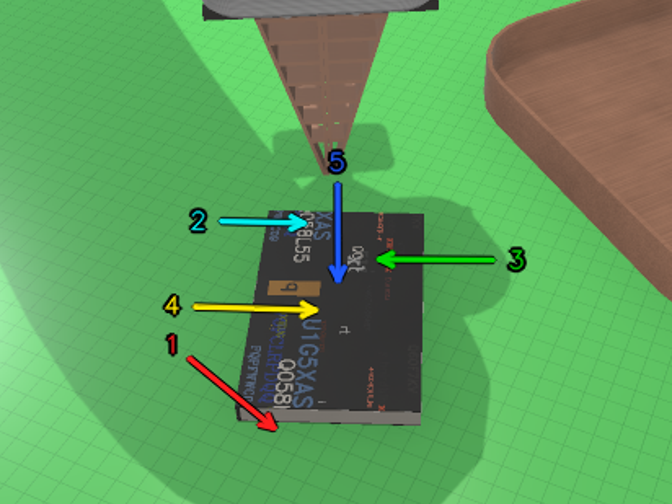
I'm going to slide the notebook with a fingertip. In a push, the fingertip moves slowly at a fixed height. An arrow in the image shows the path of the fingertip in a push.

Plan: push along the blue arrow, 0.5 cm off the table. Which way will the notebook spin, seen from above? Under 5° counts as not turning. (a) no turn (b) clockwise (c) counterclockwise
a
